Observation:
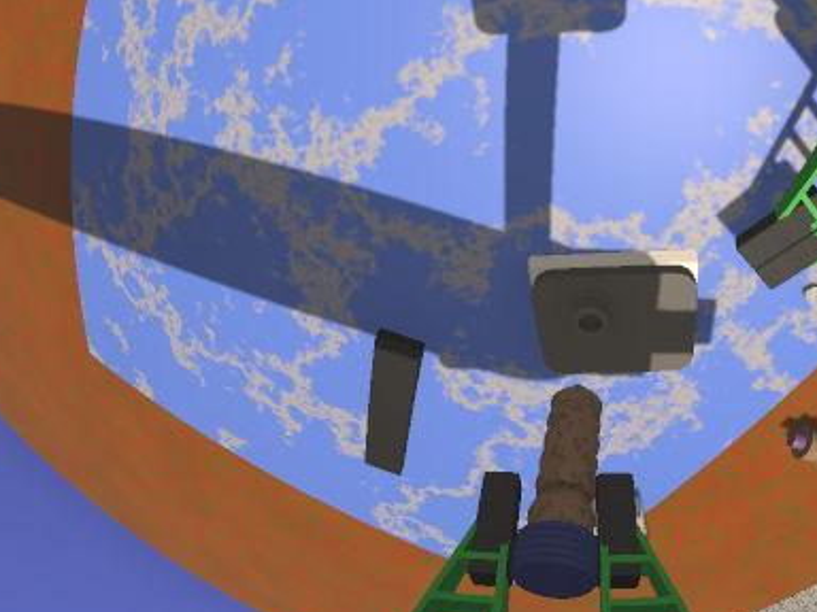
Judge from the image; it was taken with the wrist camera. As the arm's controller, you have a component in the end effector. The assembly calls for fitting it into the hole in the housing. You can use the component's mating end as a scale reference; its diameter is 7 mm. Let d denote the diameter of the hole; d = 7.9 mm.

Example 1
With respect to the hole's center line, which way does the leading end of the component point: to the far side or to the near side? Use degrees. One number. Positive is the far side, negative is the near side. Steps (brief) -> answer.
If it were straight, the component would be seen about 47° from end-on
It's seen about 42° from end-on
Its back end leans 47 - 42 = 5° to the near side, so its leading end points to the far side
Answer: 5
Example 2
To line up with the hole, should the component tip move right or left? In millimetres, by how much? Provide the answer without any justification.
Right, 1.9 mm
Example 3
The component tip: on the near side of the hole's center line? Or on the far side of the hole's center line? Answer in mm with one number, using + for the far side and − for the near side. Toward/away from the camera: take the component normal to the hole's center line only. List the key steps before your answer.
Leading end at [578, 392], hole at [590, 324]
Gap along the axis ≈ 23.2 mm
Pushed straight in, it lands at [582, 343]
Its miss has a component of 19.5 px to the far side
Scale that way ≈ 2.27 px/mm
Offset = 19.5 / 2.27 = 8.6 mm
Answer: 8.6
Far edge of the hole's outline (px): [589, 333]
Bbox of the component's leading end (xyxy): [566, 384, 589, 401]
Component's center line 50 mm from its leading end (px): [560, 530]
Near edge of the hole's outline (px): [590, 314]
